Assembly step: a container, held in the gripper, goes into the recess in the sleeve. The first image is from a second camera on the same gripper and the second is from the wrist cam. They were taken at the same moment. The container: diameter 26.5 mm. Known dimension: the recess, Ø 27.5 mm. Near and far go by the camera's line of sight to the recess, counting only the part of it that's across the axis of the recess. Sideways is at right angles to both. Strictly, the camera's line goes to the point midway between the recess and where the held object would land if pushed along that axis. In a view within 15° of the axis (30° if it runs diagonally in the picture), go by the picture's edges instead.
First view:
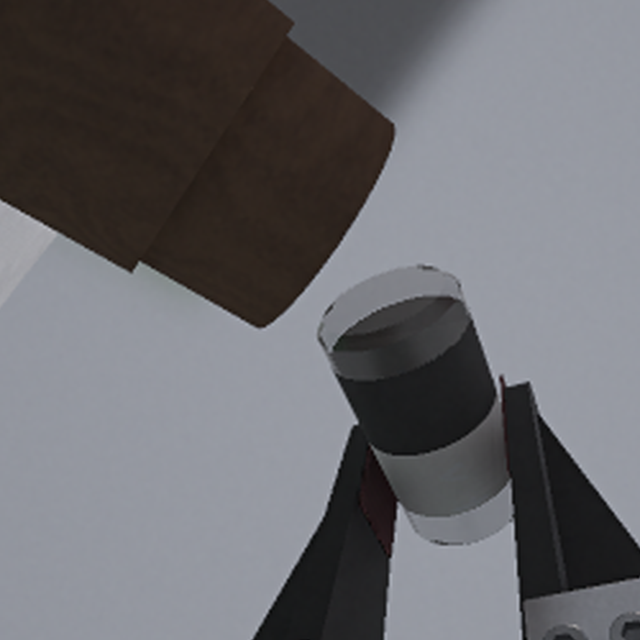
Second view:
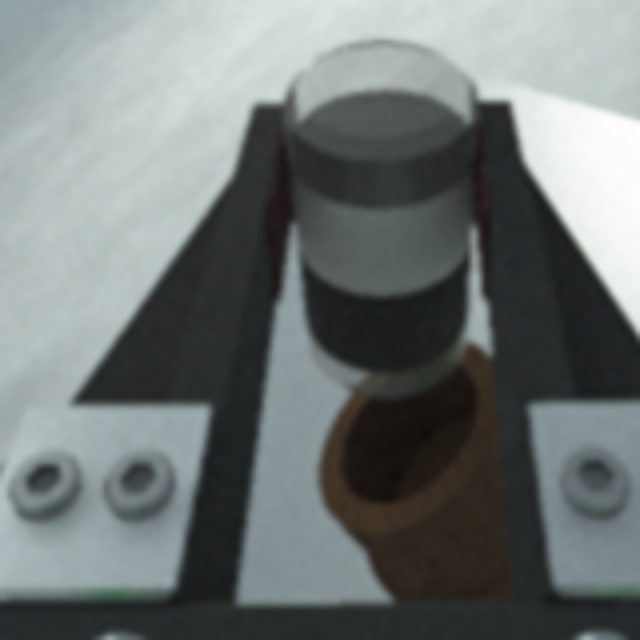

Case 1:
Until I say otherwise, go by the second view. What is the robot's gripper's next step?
Swing the container's rear end 23° left and 23° to the far side, pivoting on its leading end. Move the container 7.1 mm left. Then push it straight in.
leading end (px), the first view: [383, 297]
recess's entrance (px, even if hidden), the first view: [320, 224]
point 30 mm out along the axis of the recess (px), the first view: [467, 325]
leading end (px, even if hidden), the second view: [388, 335]
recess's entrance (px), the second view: [407, 427]
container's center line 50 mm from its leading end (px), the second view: [380, 90]
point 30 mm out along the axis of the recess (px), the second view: [308, 310]
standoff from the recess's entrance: 16.7 mm
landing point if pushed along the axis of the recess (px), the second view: [439, 398]
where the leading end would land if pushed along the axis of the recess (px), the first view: [300, 242]
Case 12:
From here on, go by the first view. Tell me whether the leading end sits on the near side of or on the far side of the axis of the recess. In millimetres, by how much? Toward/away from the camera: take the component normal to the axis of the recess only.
far side, 5.8 mm
